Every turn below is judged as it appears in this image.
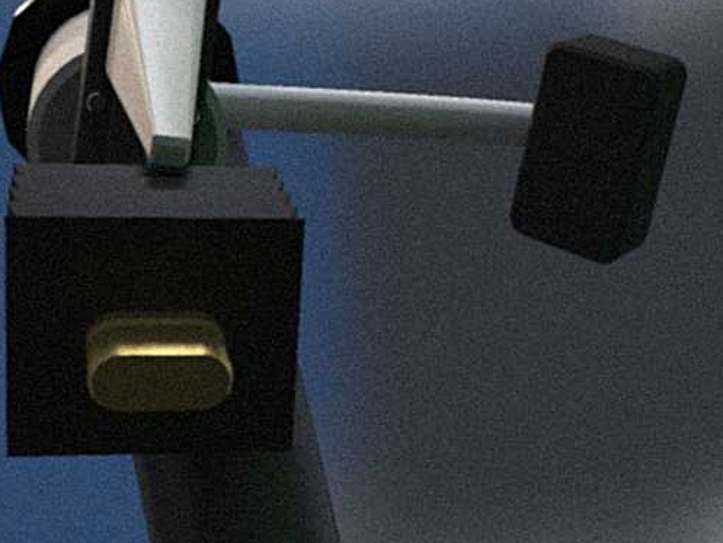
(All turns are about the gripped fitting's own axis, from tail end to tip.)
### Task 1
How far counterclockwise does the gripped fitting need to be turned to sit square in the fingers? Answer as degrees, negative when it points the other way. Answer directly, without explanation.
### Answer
-7
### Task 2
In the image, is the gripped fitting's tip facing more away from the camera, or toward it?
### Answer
Toward
